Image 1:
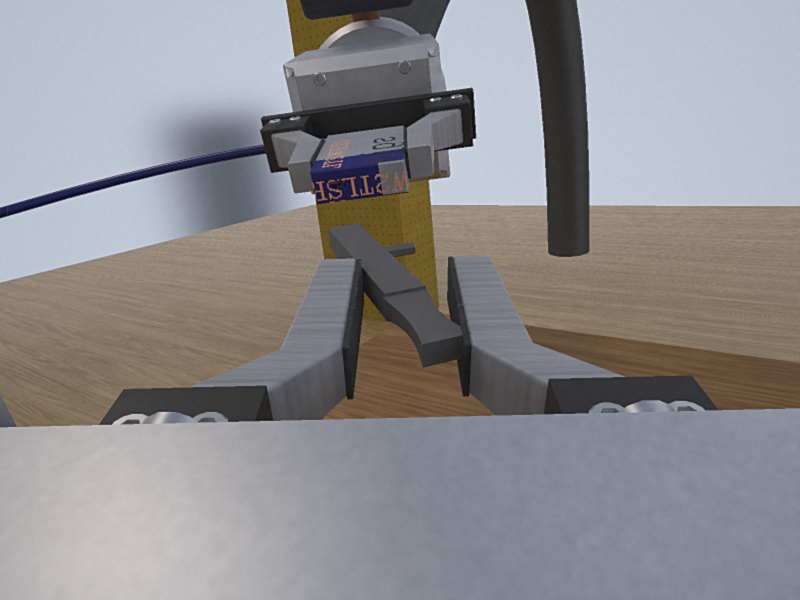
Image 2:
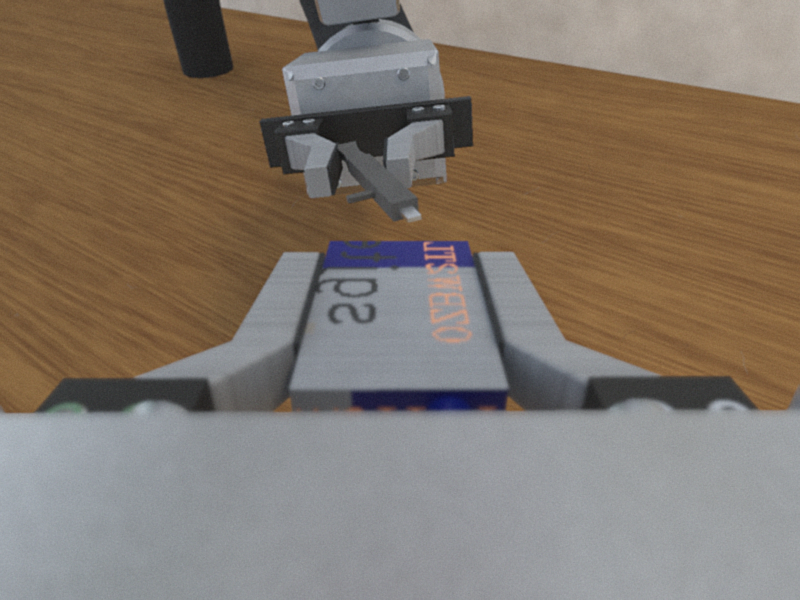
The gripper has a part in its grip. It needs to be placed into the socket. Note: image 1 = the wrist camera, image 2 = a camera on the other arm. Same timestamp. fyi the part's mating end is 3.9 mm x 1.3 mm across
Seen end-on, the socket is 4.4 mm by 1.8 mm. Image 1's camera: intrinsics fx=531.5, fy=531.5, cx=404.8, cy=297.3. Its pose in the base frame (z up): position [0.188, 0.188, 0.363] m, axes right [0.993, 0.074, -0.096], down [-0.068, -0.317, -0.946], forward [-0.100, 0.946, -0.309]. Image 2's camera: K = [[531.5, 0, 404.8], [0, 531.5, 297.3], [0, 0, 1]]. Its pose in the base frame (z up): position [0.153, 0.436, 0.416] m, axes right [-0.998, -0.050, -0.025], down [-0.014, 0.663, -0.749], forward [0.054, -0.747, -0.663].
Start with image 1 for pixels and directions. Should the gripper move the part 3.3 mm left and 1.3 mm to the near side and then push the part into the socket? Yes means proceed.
No. Swing the part's rear end 18 degrees left and 12 degrees to the far side, pivoting on its tip. Twist it 6 degrees counterclockwise, as seen from its rear end. Then make that move, and slide it straight in.
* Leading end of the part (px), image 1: (337,228)
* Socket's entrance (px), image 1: (338,184)
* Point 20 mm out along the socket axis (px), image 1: (330,207)
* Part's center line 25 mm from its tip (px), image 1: (367,261)
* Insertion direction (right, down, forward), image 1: [-0.01, -0.49, 0.87]
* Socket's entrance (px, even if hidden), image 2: (429,259)
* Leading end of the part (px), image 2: (414,218)
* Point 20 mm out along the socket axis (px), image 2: (425,223)
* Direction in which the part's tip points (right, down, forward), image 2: [0.37, 0.50, -0.78]
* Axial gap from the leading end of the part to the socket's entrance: 29.6 mm
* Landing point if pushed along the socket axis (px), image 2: (418,270)
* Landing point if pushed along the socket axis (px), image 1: (347,191)
